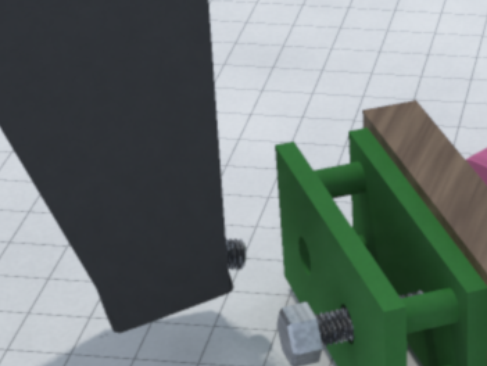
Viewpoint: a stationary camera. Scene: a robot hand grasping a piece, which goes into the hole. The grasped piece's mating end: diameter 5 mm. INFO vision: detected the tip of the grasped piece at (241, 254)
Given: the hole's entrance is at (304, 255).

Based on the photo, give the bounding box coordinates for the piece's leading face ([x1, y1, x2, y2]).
[236, 239, 246, 270]
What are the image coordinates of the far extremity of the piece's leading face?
(236, 255)
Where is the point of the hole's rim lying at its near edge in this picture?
(309, 254)
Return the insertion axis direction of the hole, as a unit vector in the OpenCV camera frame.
[0.92, -0.22, 0.34]
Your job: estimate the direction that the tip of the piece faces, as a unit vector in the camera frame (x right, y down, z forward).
[0.88, 0.01, 0.48]
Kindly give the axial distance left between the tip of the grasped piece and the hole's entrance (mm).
8.9 mm
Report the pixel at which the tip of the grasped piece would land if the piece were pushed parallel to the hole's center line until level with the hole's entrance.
(296, 243)
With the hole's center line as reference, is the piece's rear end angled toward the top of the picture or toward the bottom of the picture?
Up
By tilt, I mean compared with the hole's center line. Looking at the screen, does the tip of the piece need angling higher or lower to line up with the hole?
Higher
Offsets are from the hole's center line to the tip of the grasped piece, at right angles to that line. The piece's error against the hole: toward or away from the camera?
Away
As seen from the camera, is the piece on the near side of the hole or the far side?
far
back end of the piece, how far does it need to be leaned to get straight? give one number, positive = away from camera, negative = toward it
+9°
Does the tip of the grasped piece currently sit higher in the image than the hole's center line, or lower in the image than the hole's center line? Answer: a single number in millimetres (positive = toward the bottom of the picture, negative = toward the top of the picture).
-2.2
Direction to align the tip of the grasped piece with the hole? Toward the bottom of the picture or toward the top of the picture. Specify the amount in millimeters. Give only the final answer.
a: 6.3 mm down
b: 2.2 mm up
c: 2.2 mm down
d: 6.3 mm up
c
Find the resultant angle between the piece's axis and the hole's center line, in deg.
16 deg
